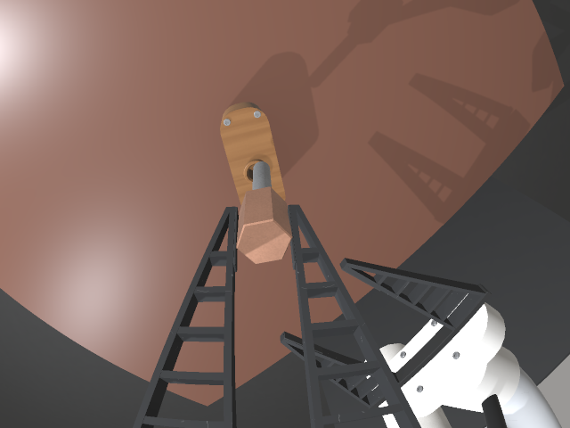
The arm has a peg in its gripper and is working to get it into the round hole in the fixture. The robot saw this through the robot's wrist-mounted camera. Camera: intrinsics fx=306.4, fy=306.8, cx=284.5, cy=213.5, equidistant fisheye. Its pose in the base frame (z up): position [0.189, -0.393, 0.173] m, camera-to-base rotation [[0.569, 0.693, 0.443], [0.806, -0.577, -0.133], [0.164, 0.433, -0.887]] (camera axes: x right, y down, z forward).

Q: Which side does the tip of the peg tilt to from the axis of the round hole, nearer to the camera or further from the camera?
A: Nearer
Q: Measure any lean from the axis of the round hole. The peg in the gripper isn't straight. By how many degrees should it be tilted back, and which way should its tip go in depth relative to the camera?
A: 3°, tip away from the camera
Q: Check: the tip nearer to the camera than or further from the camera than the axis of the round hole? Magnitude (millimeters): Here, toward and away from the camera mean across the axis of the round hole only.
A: Nearer, 5 mm
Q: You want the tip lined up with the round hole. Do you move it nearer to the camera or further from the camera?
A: Further
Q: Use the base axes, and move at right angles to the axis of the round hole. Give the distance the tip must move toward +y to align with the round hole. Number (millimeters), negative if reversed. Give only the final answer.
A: -5
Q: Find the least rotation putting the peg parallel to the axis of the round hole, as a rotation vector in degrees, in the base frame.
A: [-6, -1, 0]
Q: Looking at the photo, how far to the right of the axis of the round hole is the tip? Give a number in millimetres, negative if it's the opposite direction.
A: 3
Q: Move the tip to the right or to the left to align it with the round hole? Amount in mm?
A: Left, 3 mm
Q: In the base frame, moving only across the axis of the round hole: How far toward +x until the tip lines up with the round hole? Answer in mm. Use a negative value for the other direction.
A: 3
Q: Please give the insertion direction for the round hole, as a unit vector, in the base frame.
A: [0.00, 0.00, -1.00]
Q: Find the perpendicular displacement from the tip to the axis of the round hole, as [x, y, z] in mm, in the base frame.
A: [3.5, -5.0, 0.0]
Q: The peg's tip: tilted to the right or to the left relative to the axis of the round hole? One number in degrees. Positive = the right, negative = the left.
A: 6
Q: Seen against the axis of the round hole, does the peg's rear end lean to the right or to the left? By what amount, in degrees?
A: Left, 6°
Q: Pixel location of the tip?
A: (261, 169)
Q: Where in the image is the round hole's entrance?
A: (256, 173)
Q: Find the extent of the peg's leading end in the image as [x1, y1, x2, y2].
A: [253, 161, 269, 176]
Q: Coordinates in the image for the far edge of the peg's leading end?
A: (263, 176)
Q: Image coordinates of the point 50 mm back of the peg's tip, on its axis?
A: (262, 214)
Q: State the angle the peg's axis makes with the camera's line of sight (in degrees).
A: 22°
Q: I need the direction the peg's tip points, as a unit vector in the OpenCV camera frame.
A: [-0.08, -0.50, 0.86]
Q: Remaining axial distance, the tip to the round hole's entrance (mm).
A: 11 mm
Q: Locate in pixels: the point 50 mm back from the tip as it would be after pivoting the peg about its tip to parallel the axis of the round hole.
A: (273, 206)
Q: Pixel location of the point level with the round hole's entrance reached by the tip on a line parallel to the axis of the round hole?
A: (259, 163)
